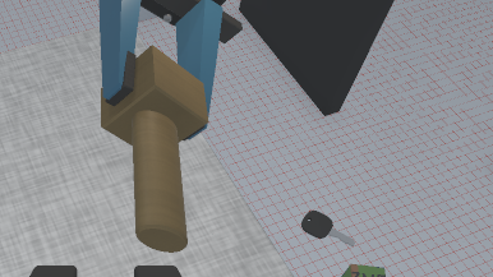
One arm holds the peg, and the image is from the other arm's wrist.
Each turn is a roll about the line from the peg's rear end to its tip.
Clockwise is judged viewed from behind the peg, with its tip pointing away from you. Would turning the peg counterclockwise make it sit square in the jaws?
no
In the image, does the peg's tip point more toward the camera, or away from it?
toward
